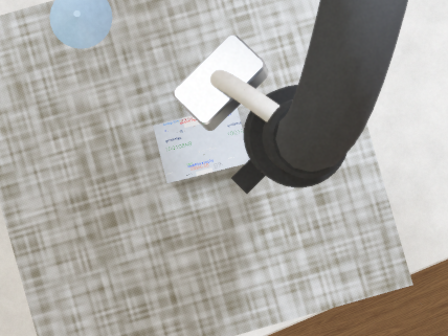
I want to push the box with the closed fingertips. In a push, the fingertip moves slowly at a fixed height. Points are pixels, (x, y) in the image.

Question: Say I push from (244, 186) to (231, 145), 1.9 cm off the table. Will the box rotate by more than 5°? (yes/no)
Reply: yes
